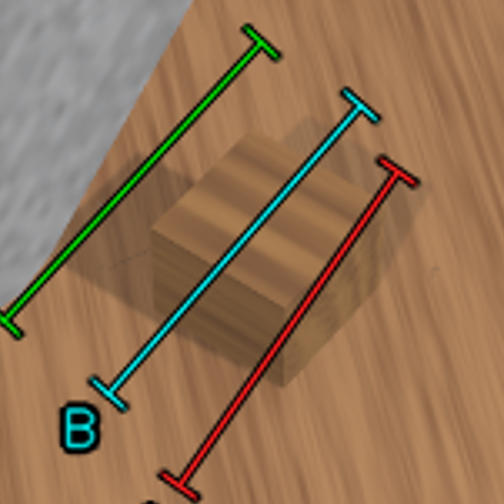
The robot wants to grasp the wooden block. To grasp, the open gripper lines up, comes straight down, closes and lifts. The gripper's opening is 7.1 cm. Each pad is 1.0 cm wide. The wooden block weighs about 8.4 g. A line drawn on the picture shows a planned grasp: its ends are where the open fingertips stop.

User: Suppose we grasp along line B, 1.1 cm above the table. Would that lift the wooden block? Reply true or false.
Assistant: true
